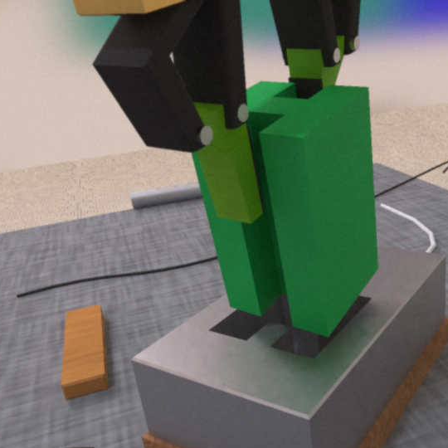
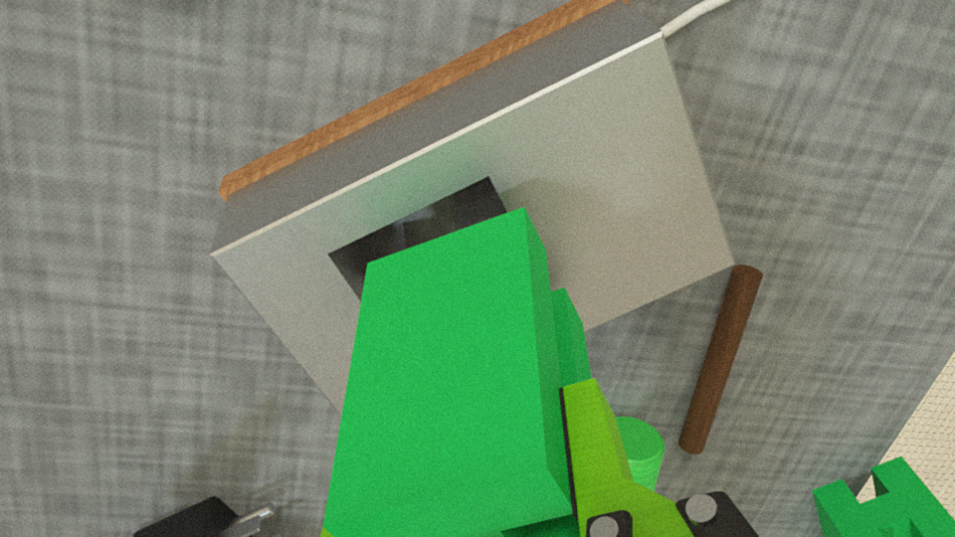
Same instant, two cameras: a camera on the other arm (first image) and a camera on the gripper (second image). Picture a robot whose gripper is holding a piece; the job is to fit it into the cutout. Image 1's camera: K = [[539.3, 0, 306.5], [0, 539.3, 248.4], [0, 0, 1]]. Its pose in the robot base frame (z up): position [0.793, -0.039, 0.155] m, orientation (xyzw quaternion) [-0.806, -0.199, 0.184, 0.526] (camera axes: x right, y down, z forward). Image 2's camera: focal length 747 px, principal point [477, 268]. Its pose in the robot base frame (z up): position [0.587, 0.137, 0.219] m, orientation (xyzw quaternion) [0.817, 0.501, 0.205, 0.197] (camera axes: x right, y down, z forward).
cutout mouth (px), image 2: [446, 281]
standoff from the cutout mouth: 8.1 mm
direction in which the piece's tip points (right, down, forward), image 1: [0.12, 0.83, 0.55]
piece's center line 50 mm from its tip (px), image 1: [287, 165]
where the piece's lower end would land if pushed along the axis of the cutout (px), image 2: [474, 276]
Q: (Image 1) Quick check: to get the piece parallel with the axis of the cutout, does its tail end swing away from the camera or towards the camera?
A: away
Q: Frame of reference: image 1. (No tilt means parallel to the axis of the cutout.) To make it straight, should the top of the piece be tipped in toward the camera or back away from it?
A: It should be tipped 11 degrees back away from the camera.
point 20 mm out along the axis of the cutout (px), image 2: [455, 327]
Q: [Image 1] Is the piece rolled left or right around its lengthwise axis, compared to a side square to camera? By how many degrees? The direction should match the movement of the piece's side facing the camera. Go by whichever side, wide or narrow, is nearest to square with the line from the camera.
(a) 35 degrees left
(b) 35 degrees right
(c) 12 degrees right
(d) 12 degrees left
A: a
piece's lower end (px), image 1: [305, 287]
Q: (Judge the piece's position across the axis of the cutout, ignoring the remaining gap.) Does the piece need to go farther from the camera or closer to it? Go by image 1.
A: Closer to the camera, by 4.4 mm.
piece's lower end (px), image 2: [479, 294]
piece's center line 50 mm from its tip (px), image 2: [480, 462]
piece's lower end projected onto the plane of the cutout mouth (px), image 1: [307, 306]
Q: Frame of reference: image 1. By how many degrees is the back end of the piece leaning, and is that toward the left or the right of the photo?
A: 2°, toward the left.
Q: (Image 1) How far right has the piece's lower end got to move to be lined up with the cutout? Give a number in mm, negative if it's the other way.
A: -6.0
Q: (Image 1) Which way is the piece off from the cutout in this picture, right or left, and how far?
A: Right, 6.0 mm
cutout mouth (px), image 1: [292, 313]
